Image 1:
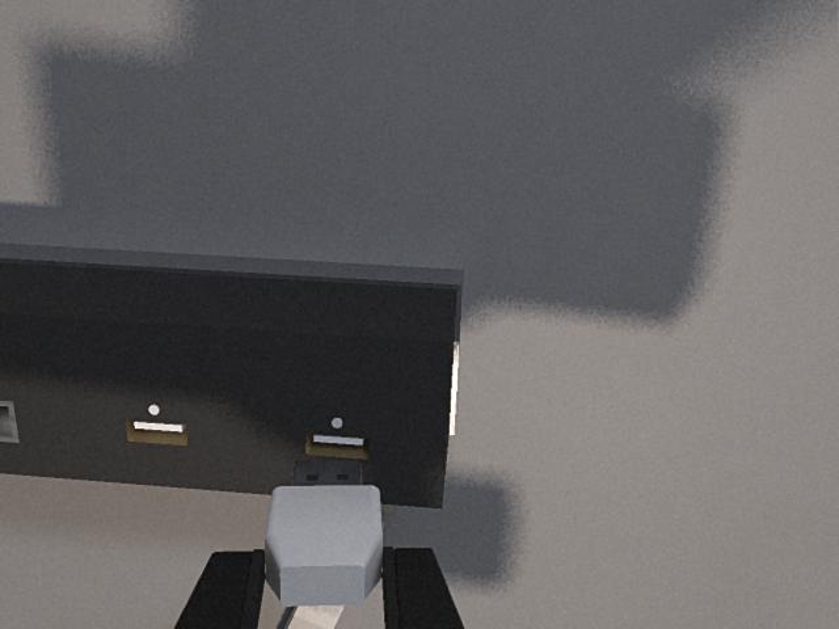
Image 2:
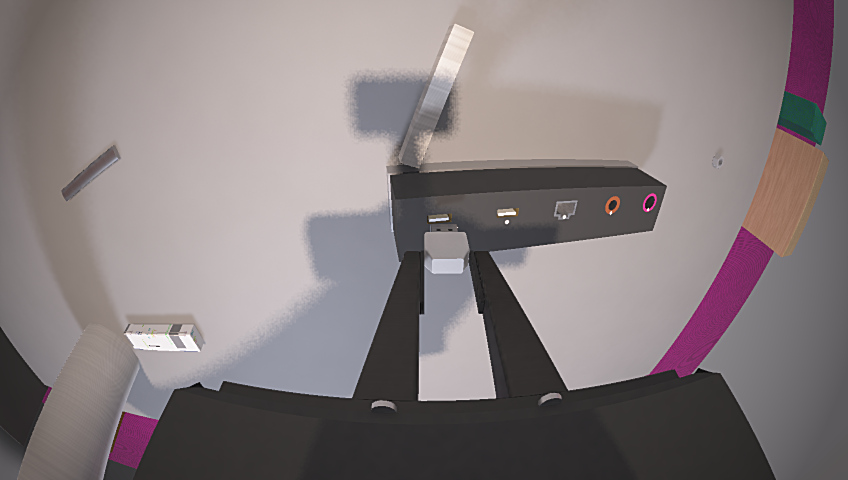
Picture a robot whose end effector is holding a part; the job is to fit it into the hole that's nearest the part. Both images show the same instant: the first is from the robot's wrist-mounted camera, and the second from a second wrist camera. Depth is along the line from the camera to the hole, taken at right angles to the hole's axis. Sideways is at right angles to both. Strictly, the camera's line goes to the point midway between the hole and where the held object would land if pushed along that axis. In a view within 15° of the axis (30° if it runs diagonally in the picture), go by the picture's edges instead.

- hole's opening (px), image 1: (337, 446)
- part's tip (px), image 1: (328, 470)
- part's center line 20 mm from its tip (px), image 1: (324, 540)
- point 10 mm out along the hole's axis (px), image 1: (326, 473)
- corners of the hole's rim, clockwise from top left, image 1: (306, 433), (368, 437), (368, 459), (306, 454)
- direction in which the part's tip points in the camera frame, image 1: [-0.09, -0.34, 0.94]
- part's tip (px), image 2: (443, 228)
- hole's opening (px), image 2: (439, 218)
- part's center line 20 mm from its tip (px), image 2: (446, 251)
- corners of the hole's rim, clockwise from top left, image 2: (427, 215), (451, 213), (451, 221), (427, 224)
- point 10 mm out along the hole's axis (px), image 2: (444, 229)
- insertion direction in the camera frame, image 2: [-0.17, -0.53, 0.83]
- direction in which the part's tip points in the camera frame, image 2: [0.00, -0.52, 0.86]
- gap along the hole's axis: 8.9 mm
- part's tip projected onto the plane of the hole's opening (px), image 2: (439, 218)
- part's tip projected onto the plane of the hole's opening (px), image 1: (337, 446)

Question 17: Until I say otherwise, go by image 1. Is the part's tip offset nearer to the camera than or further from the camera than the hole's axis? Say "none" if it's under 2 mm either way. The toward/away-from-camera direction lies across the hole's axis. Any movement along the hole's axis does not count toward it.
none

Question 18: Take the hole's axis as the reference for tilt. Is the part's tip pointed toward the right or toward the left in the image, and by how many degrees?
Toward the left, 10°
